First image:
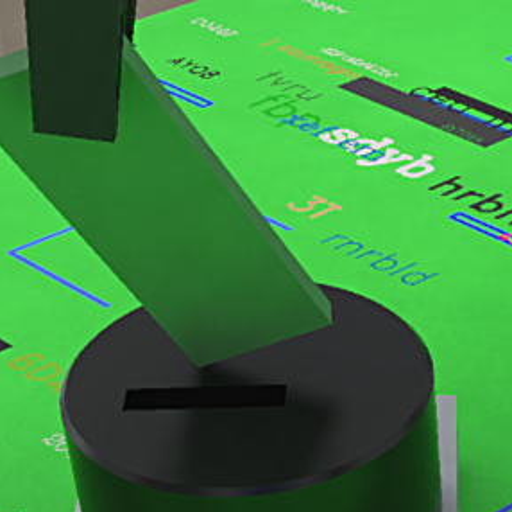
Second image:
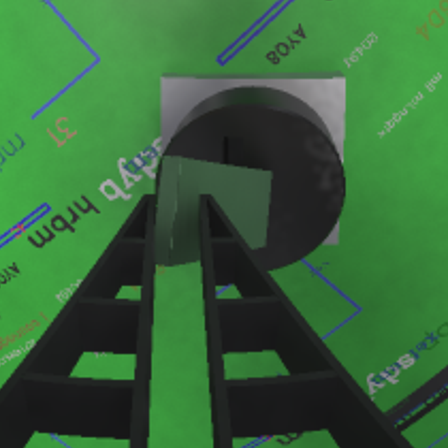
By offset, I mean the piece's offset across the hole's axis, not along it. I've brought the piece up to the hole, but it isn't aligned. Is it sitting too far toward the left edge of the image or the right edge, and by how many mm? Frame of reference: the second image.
The right edge, 10.1 mm
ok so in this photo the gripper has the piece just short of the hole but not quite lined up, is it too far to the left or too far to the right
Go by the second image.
too far to the right
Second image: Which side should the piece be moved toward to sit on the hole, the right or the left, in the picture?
left
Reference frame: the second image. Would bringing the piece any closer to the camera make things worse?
No
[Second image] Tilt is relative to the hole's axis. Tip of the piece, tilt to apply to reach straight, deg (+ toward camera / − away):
21°
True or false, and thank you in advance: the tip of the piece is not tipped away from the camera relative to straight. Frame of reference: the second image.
False
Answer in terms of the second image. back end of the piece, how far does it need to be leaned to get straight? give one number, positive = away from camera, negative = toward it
+21°
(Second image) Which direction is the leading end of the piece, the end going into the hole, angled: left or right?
right
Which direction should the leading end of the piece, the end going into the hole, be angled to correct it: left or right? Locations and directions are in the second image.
left
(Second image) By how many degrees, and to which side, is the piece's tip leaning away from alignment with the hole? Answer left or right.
18 degrees, right
